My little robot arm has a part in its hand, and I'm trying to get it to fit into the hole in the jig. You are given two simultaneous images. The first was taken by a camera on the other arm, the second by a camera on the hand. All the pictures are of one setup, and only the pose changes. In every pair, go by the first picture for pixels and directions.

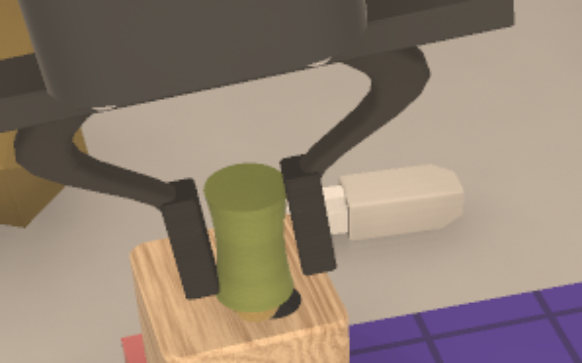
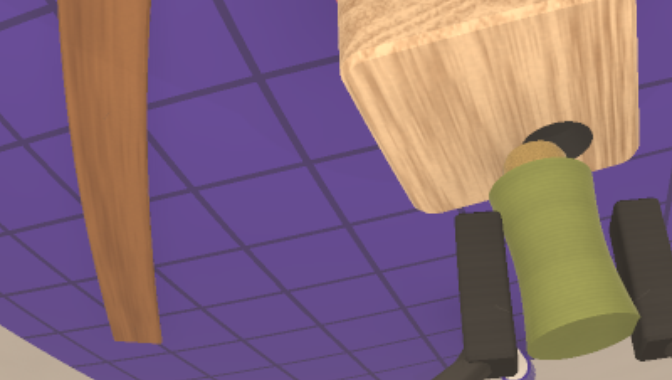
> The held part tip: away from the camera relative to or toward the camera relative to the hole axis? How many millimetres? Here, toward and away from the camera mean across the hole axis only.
toward, 2.2 mm
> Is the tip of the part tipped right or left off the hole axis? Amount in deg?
left, 0.1°
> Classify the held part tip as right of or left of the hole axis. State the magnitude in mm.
left, 3.6 mm
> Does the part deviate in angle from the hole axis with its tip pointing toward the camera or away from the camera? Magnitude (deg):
away, 0.2°
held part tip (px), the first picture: [255, 308]
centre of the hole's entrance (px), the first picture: [273, 300]
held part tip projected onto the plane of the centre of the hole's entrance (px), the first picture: [255, 309]
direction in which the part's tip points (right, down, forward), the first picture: [0.03, 0.74, 0.67]
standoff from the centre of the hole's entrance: 0.2 mm

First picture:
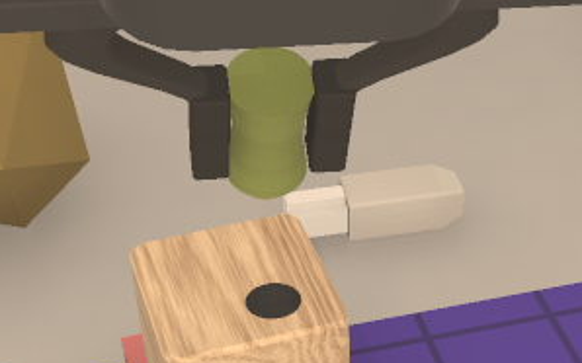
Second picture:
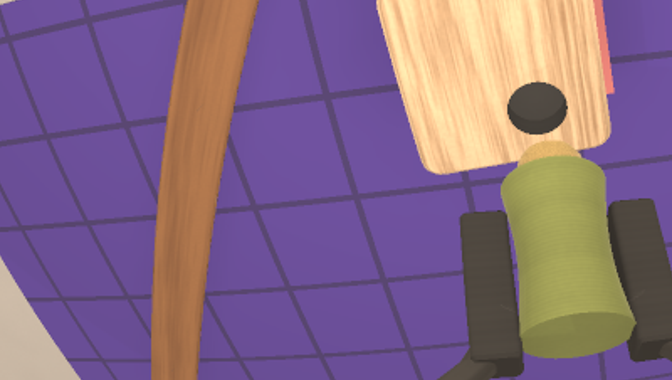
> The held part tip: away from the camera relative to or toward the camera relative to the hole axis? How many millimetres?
away, 5.3 mm
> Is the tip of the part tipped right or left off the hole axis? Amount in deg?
left, 4.3°
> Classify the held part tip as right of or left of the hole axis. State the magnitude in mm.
left, 0.1 mm
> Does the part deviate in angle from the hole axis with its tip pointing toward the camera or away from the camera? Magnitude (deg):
away, 20.3°
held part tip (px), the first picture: [264, 181]
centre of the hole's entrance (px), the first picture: [273, 300]
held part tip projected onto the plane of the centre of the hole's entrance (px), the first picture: [271, 283]
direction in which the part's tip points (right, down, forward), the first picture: [-0.06, 0.47, 0.88]
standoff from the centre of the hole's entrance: 24.8 mm

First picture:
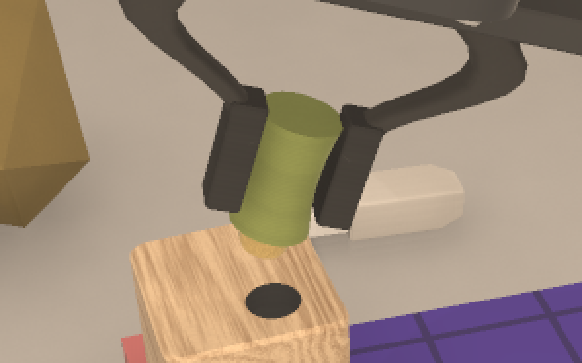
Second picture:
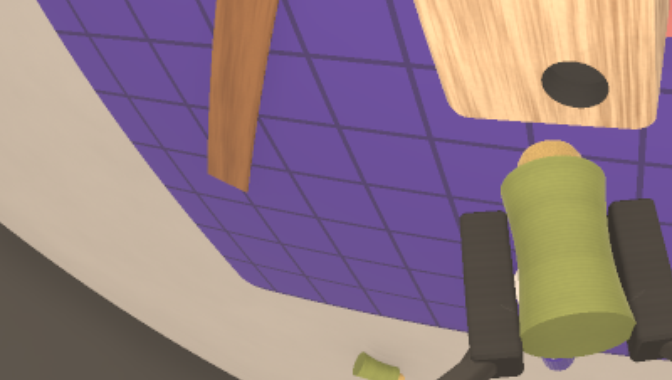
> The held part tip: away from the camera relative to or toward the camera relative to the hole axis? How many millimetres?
toward, 0.8 mm
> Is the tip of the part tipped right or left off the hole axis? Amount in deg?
left, 17.7°
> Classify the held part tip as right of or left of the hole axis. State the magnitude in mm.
left, 1.4 mm
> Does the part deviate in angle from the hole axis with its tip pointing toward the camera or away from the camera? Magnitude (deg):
toward, 2.6°
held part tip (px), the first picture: [261, 245]
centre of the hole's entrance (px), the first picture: [273, 300]
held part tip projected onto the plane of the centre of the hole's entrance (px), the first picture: [266, 303]
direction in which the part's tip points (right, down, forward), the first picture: [-0.27, 0.76, 0.59]
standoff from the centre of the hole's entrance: 14.4 mm

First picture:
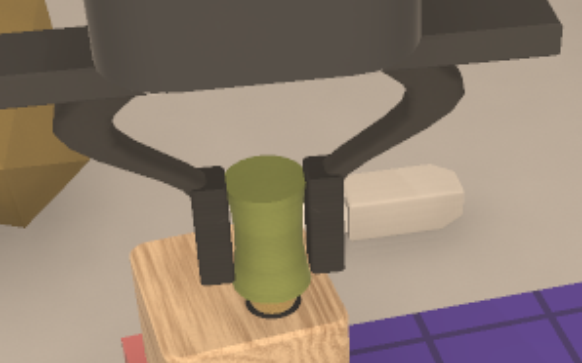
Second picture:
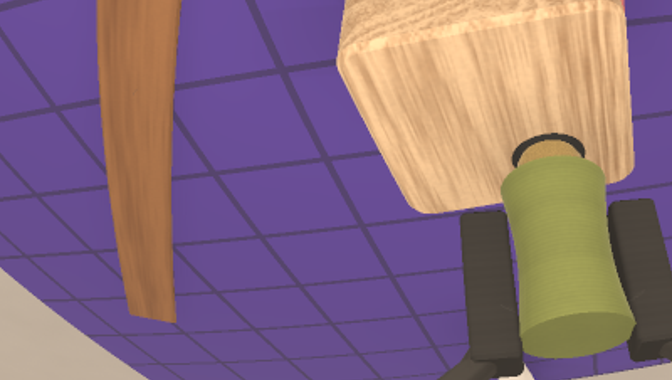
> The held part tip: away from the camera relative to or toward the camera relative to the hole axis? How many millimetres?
0.0 mm
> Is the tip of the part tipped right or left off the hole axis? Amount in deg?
0.0°
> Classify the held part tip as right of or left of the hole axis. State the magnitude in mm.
0.0 mm
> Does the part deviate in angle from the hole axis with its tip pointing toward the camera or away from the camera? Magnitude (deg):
0.0°
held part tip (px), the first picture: [273, 300]
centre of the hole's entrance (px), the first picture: [273, 300]
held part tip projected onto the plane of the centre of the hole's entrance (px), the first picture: [273, 300]
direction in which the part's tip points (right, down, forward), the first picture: [0.04, 0.74, 0.67]
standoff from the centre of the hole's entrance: 0.2 mm

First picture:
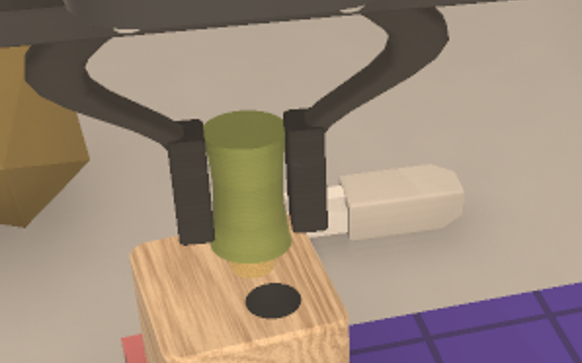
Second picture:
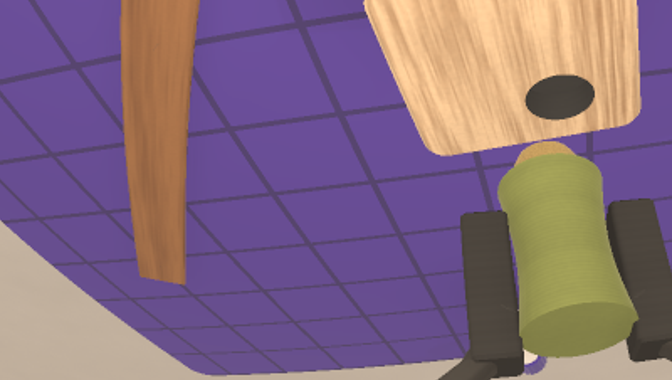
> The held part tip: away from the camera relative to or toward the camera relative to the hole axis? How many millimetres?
toward, 1.9 mm
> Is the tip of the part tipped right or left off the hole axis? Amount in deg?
left, 1.1°
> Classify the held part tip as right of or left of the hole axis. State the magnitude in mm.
left, 3.5 mm
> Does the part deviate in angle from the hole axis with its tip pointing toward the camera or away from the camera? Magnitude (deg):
toward, 5.5°
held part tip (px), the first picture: [252, 266]
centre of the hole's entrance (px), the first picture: [273, 300]
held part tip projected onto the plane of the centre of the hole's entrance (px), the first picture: [256, 308]
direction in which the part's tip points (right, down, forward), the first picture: [0.02, 0.81, 0.59]
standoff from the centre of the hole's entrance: 10.5 mm

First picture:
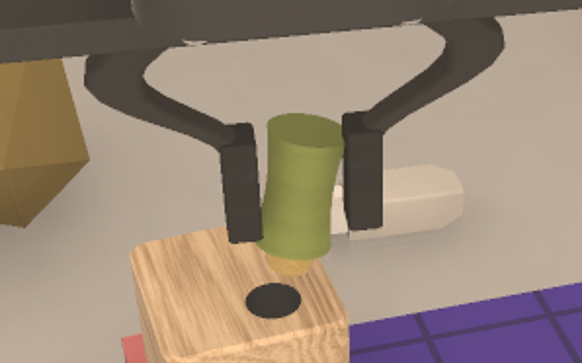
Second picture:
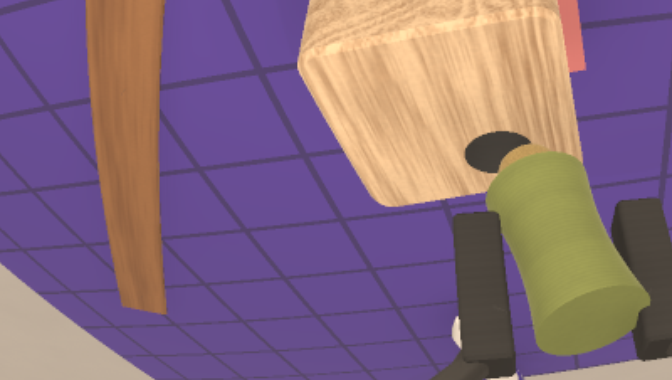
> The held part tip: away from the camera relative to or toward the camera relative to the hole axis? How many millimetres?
away, 4.2 mm
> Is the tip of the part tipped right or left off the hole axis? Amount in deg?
left, 10.3°
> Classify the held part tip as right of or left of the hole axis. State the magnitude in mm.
right, 3.4 mm
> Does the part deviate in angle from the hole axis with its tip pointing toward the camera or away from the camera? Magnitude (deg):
toward, 8.5°
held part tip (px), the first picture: [288, 265]
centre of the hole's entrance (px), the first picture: [273, 300]
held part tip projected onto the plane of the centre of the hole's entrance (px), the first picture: [289, 286]
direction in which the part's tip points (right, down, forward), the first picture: [-0.13, 0.83, 0.54]
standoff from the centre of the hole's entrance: 5.4 mm
